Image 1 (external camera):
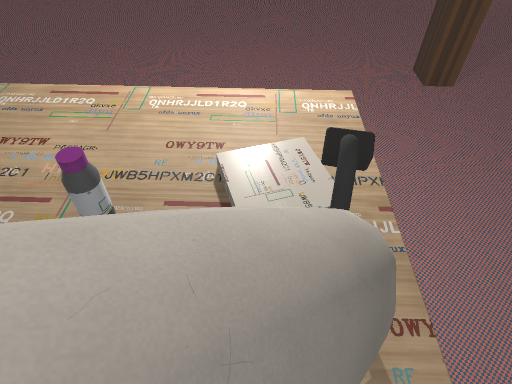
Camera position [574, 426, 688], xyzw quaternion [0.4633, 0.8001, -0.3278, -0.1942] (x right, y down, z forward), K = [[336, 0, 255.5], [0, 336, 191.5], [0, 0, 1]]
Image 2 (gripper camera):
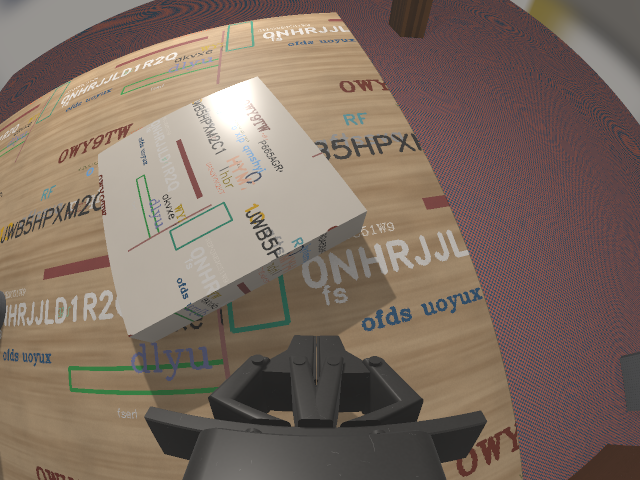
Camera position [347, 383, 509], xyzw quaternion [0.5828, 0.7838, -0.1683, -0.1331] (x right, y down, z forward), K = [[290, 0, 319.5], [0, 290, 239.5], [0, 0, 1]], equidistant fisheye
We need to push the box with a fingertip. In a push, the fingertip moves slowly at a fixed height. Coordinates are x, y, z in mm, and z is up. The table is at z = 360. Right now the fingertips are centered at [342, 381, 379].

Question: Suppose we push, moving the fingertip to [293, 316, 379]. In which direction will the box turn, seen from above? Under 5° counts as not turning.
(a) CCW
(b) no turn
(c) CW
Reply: b

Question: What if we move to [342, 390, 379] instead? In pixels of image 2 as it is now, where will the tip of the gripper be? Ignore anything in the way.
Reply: [334, 360]

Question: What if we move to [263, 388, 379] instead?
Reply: [371, 209]

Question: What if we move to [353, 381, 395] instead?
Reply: [306, 378]
